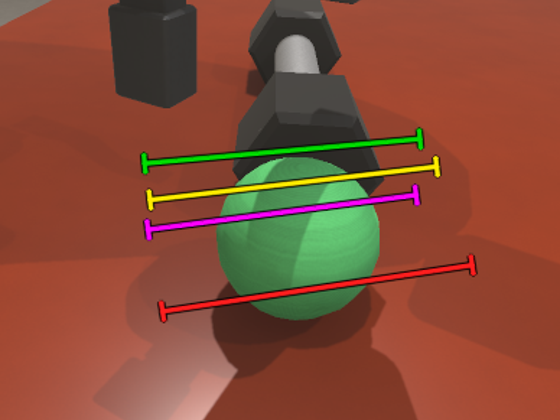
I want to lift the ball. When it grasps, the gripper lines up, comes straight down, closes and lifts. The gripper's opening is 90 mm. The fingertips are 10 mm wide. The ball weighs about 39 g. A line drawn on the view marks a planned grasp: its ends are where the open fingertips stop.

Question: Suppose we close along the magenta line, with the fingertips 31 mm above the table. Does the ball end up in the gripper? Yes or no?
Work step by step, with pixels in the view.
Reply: Open fingertips: (148, 229) and (416, 195)
Way in: clear.
The fingers overlap it by 19 mm from their tips.
Width at the pads: 47 mm
Once gripped, the pads press on it about 15° from head-on.
Weight: about 39 g
Center of mass: (296, 237), 6 mm horizontally from the middle of where it's gripped
The pads can hold that.
Answer: Yes
